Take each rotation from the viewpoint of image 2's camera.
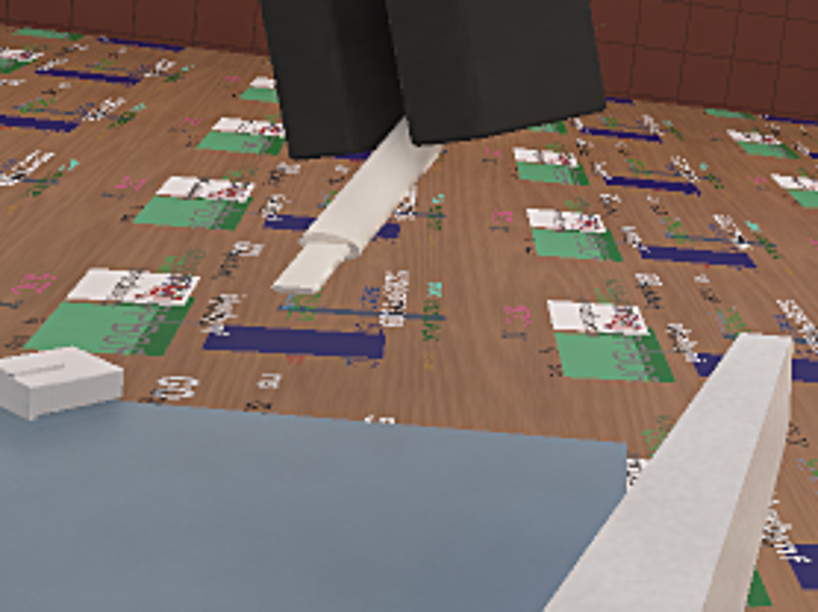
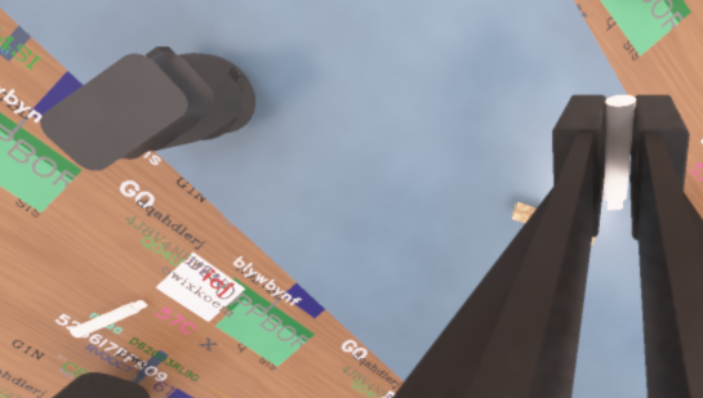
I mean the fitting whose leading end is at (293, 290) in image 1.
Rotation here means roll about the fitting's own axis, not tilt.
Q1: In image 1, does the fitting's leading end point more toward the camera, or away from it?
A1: Toward
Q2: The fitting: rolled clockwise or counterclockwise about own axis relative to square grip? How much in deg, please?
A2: 9 degrees counterclockwise
